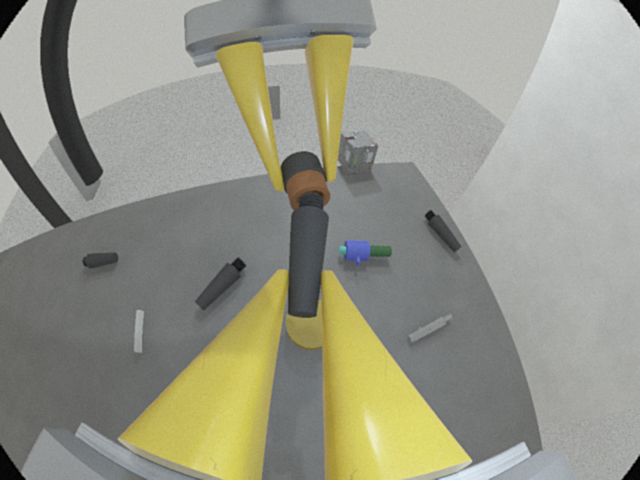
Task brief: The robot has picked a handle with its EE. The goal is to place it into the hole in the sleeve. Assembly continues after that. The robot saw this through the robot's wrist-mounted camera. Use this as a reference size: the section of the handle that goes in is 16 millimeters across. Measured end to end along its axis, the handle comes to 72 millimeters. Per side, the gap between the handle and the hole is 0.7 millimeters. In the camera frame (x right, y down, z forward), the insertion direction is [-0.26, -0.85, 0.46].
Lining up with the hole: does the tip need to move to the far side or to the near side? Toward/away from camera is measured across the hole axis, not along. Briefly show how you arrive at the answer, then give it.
Tip at (311, 200), hole at (310, 200)
Gap along the axis ≈ 3.1 mm
Pushed straight in, it lands at (310, 197)
Its miss has a component of 3.4 px to the near side
Scale that way ≈ 0.94 px/mm
Offset = 3.4 / 0.94 = 3.6 mm
Answer: far side

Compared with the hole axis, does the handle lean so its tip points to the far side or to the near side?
far side

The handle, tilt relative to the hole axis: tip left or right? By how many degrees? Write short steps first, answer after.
Tip at (311, 200)
50 mm back along its center line: (305, 274)
If it were straight, that would be at (333, 272)
The difference has a component of 27.6 px left
At about 1.88 px/mm, that's 27.6 / 1.88 = 14.7 mm
Its tail end leans asin(14.7 / 50) = 17° that way, so its tip points right
Answer: 17° right

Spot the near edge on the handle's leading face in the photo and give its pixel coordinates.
(309, 193)

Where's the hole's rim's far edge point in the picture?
(312, 207)

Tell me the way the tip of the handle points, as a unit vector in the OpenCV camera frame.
[0.04, -0.86, 0.51]
